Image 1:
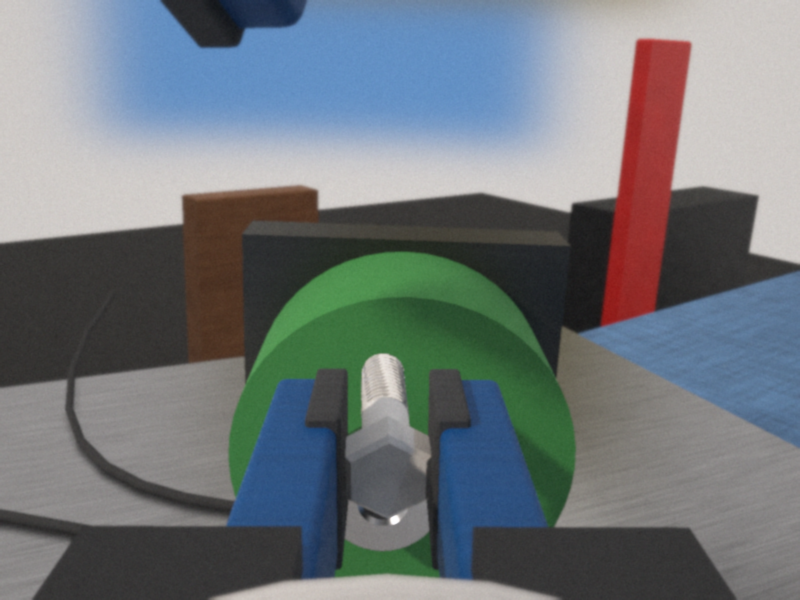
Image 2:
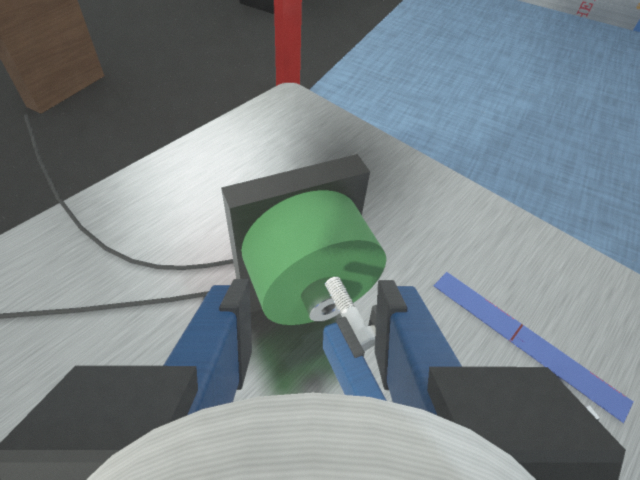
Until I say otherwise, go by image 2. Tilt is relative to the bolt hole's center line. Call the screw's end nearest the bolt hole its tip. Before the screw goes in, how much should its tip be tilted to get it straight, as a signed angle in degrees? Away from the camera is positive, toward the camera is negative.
+3.9°

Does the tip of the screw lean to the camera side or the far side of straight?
It leans to the camera side, by 3.9°.

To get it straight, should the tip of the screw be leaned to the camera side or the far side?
Lean it 3.9° to the far side.

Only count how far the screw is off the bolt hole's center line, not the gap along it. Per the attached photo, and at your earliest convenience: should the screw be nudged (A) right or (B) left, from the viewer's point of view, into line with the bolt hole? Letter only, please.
B

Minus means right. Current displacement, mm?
-7.7 mm

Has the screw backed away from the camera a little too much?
No

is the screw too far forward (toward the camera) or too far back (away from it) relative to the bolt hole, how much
too far forward, 27.2 mm
